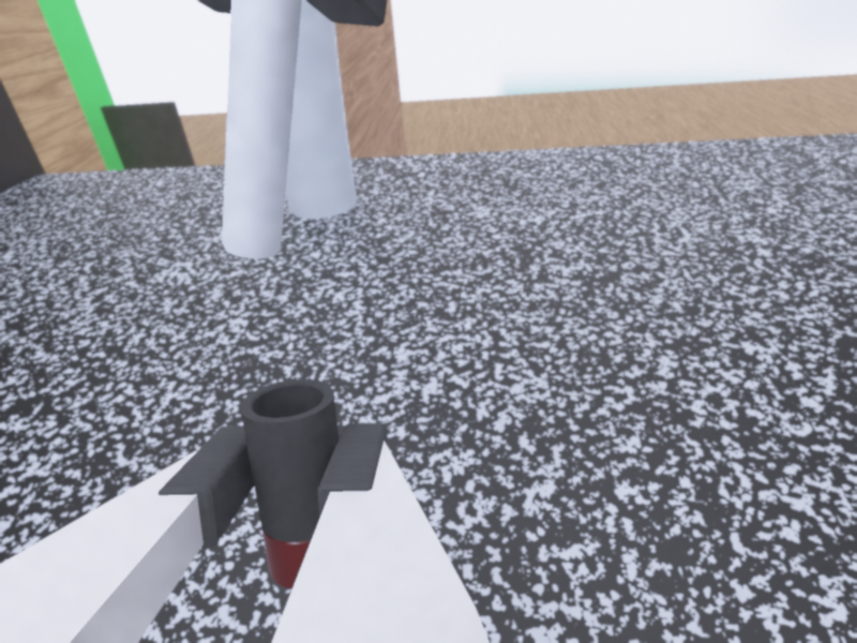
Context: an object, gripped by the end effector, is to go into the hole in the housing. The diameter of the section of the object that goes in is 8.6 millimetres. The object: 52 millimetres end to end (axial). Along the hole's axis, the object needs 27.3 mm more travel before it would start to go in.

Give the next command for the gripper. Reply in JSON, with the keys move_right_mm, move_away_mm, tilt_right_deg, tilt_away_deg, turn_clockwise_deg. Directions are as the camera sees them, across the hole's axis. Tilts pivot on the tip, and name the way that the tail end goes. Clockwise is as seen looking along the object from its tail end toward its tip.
{"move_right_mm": 2.2, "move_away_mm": 2.2, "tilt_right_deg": -11, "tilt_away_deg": 9, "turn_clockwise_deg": 0}
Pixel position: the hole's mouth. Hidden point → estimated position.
(288, 399)
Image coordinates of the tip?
(251, 249)
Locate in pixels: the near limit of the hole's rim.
(290, 415)
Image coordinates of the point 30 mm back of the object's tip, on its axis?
(264, 35)
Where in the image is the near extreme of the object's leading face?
(251, 258)
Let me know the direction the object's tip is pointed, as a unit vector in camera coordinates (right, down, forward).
[-0.19, 0.90, 0.39]
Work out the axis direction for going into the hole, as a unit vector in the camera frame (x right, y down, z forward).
[0.05, 0.94, 0.32]
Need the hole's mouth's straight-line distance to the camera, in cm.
10.0 cm
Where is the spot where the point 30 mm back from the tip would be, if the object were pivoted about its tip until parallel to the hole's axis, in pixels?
(218, 33)
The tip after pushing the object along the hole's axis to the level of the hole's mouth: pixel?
(275, 407)
